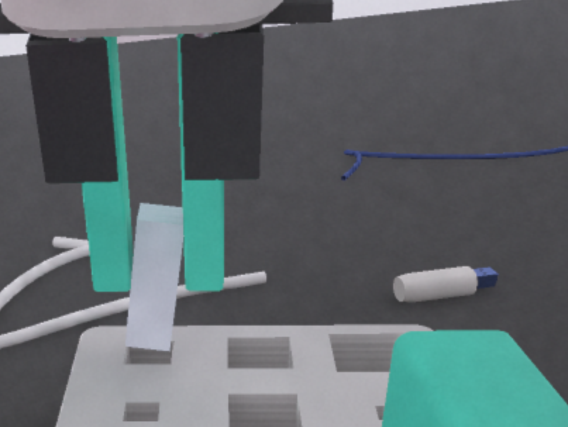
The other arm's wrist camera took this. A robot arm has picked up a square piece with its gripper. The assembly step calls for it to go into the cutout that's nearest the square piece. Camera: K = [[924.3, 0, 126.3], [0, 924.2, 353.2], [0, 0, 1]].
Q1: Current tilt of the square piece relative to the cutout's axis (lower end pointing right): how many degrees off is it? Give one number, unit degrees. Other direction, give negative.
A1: -7.6
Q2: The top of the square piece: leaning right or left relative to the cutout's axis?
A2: Right
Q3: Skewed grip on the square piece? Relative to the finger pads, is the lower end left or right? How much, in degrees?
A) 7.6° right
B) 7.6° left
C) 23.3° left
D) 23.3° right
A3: B
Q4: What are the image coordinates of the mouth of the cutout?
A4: (149, 352)
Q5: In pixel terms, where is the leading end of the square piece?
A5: (148, 338)
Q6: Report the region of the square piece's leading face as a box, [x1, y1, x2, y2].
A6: [125, 325, 171, 351]
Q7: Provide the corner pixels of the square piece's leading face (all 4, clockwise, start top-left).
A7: (128, 325), (171, 330), (169, 351), (125, 346)
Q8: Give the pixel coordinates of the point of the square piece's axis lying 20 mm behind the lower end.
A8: (154, 289)
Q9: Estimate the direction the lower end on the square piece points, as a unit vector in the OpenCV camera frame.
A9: [-0.08, 0.86, 0.50]
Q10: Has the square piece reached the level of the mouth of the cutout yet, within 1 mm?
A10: No
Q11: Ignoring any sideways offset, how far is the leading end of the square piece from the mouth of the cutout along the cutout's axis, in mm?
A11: 6 mm
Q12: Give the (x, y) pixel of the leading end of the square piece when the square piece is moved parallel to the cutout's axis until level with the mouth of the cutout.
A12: (149, 352)
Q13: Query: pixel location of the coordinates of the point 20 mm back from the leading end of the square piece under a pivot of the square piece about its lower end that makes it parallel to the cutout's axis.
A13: (146, 289)
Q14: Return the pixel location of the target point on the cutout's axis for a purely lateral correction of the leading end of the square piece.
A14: (148, 338)
